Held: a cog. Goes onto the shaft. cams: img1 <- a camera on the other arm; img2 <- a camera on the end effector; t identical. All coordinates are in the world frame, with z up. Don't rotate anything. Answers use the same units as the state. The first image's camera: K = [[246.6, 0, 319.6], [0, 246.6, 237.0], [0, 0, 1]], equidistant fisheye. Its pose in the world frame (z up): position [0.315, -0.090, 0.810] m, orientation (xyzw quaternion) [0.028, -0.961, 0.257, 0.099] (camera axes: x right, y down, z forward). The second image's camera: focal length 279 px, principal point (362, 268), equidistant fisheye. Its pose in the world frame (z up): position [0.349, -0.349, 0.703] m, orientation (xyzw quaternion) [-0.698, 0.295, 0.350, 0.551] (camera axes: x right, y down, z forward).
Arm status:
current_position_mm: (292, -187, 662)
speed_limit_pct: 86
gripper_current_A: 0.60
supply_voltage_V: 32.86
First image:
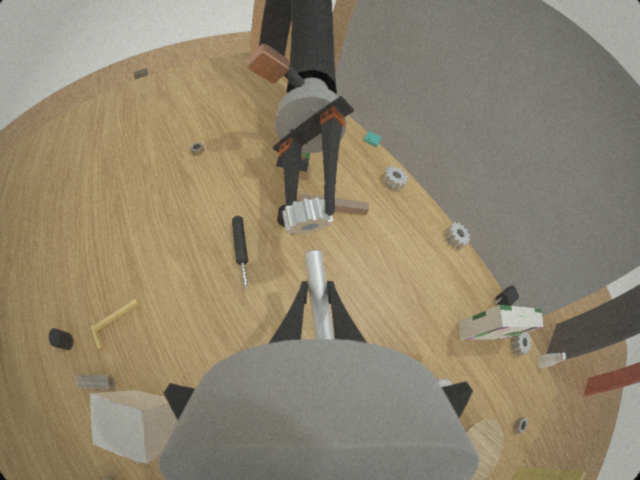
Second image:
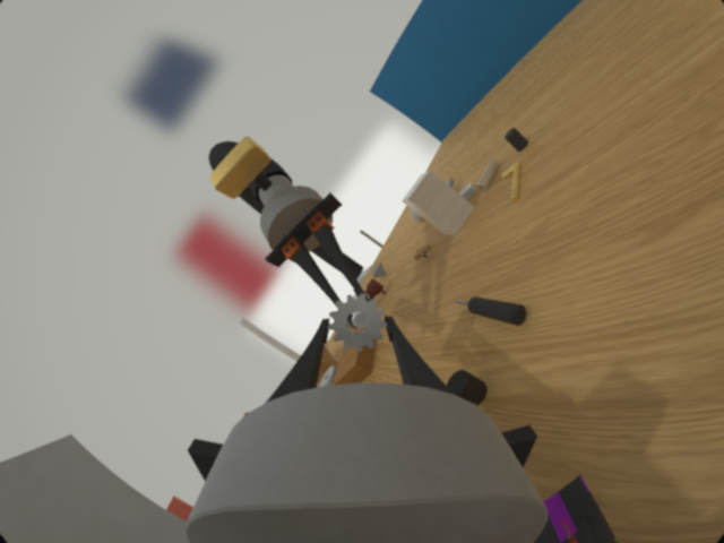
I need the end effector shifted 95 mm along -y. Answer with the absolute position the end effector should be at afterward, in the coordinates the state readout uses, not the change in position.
(292, -282, 662)
